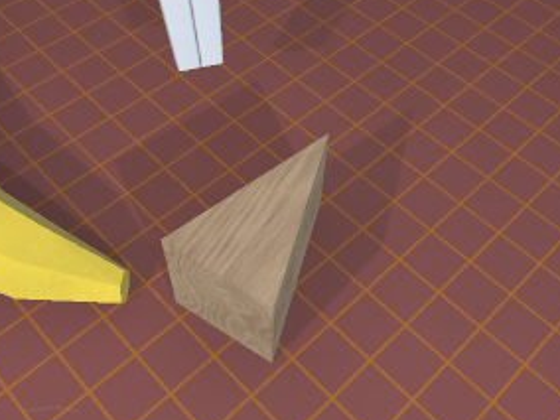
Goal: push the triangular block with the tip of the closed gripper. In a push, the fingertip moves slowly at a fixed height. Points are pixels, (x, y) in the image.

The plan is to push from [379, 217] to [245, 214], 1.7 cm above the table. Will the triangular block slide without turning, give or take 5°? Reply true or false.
false
